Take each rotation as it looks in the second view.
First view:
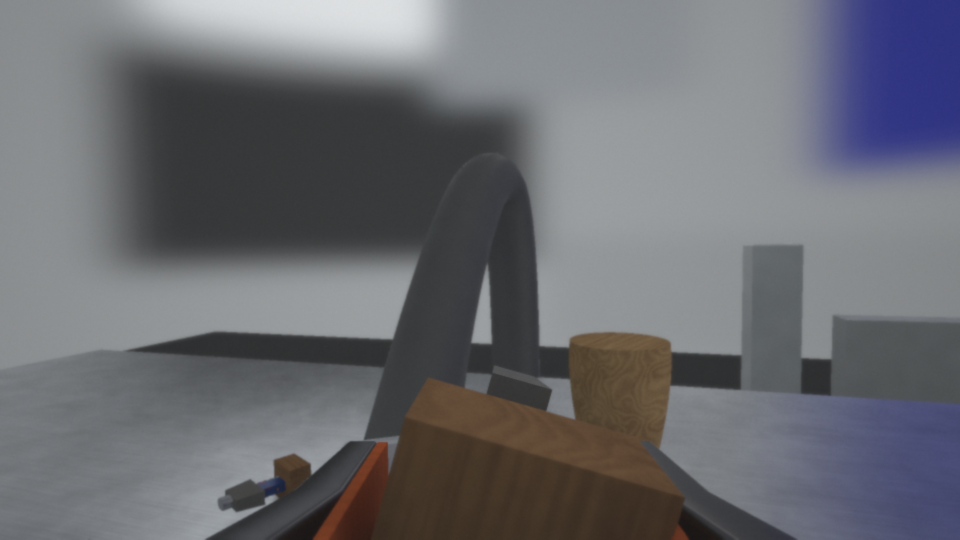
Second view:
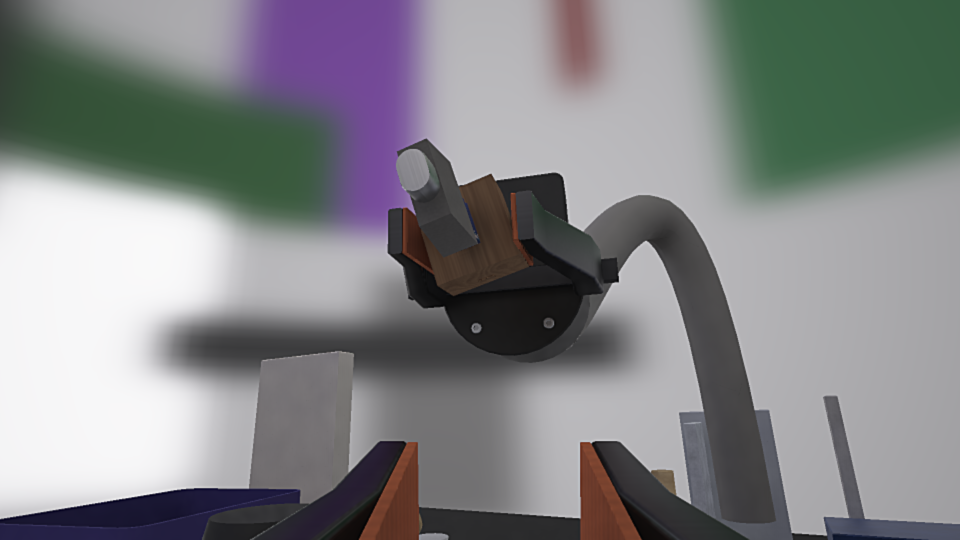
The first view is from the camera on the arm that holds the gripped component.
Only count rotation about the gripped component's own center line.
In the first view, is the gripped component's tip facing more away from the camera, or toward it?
away

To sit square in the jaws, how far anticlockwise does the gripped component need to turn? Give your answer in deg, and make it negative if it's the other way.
-16.1

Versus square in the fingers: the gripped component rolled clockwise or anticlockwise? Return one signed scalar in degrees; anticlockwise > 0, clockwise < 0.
16.1
